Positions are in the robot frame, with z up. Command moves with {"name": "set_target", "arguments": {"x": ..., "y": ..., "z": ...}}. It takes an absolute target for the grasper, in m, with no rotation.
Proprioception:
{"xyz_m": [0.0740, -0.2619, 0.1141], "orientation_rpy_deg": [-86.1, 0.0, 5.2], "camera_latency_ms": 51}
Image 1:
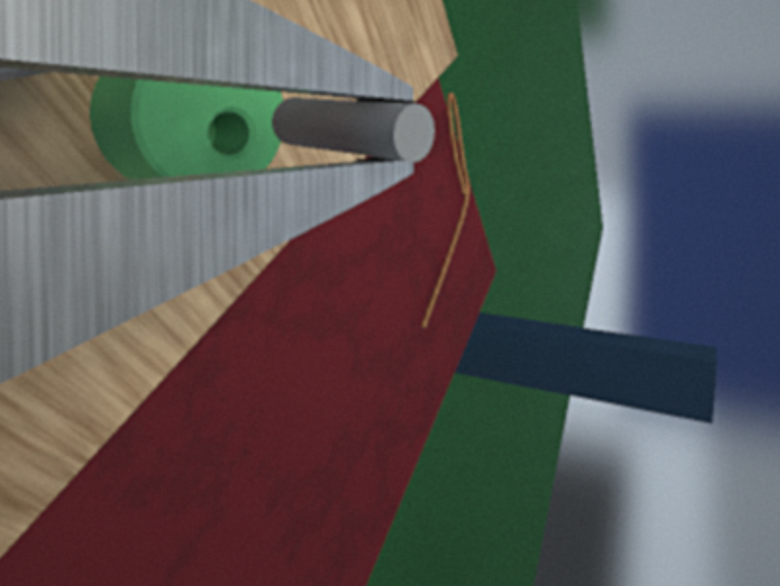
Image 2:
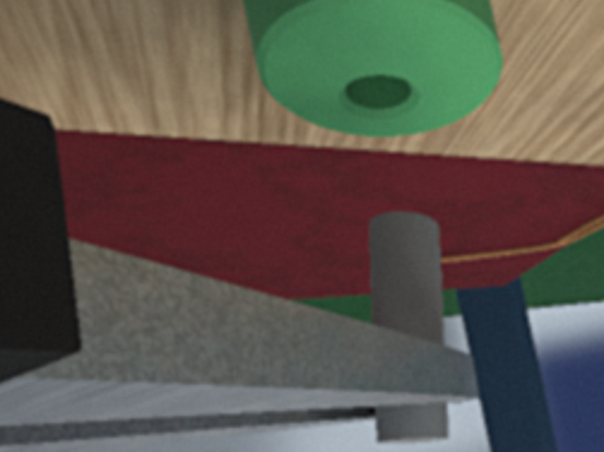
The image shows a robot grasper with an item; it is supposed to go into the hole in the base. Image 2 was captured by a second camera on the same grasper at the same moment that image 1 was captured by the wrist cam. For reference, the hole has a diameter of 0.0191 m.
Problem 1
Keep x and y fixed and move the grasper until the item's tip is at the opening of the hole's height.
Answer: {"name": "set_target", "arguments": {"x": 0.0740, "y": -0.2619, "z": 0.0713}}
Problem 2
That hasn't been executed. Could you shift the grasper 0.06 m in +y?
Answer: {"name": "set_target", "arguments": {"x": 0.0740, "y": -0.2019, "z": 0.1141}}
